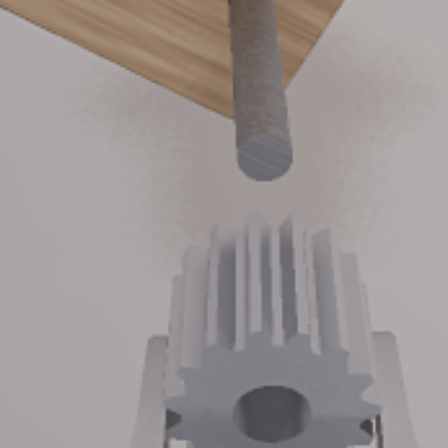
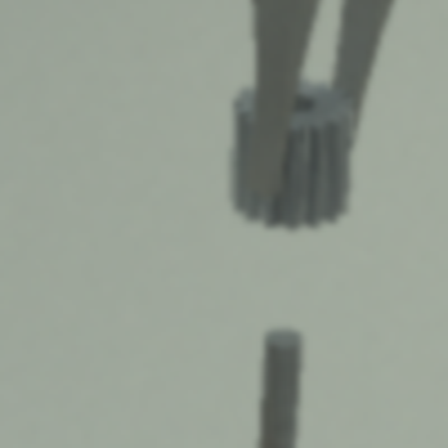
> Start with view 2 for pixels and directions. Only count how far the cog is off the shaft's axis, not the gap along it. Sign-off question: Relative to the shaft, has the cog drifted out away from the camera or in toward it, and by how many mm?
In toward the camera, 1 mm
